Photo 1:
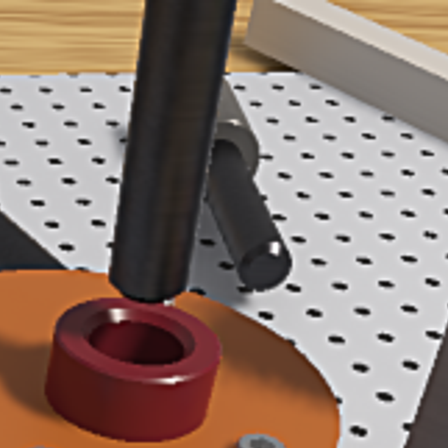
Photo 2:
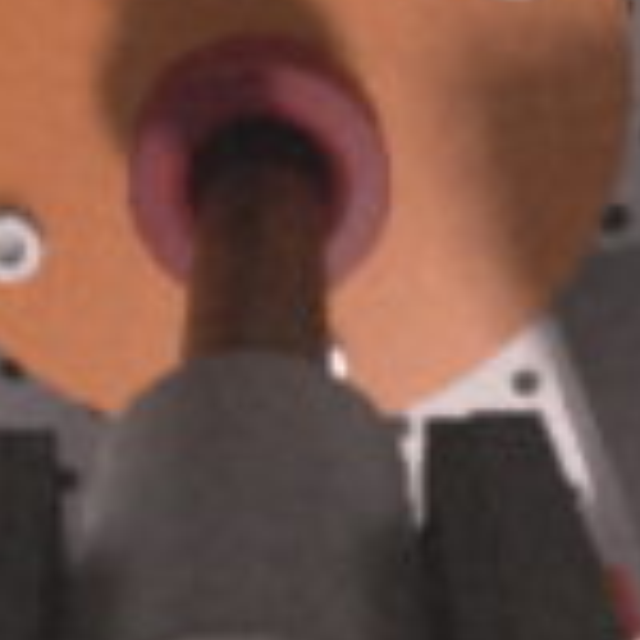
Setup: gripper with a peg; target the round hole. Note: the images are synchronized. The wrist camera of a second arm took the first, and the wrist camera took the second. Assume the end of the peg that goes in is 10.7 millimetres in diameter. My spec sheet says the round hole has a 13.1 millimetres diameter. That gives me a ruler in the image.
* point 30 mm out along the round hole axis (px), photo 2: [269, 332]
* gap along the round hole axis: 7 mm
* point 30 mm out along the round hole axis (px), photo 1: [183, 119]
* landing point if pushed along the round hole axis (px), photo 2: [258, 189]
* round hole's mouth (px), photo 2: [260, 190]
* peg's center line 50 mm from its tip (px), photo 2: [252, 483]
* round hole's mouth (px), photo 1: [138, 336]
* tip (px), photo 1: [146, 290]
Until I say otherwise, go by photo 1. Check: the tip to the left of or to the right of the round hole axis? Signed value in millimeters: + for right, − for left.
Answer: 0
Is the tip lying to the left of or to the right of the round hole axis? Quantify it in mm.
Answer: 0 mm
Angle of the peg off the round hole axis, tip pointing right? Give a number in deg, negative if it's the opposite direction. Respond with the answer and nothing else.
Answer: 3
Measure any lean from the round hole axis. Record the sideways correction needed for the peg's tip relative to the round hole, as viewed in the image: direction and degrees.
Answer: Left, 3°
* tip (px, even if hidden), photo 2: [260, 216]
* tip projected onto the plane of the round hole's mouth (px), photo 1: [137, 335]
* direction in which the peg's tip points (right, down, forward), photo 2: [0.04, -0.33, 0.94]
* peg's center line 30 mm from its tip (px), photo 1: [181, 62]
